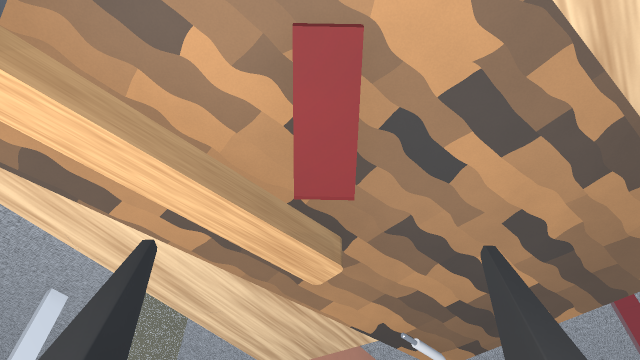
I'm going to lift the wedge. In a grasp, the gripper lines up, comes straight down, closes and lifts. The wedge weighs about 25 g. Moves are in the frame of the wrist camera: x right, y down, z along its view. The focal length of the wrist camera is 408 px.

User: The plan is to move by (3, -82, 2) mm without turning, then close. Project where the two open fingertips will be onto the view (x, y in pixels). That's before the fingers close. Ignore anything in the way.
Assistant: (166, 4) and (486, 10)

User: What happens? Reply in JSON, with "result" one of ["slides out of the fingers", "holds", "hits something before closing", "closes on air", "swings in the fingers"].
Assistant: {"result": "closes on air"}

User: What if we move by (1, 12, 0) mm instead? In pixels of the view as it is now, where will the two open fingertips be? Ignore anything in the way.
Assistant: (158, 279) and (484, 284)

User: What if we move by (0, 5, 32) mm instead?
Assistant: (186, 244) and (451, 248)

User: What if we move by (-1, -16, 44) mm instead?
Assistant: (192, 191) and (439, 196)

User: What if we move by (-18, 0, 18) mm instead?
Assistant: (126, 236) and (414, 241)

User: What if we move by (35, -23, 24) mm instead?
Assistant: (267, 177) and (545, 182)

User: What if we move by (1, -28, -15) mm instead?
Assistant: (139, 158) and (506, 164)
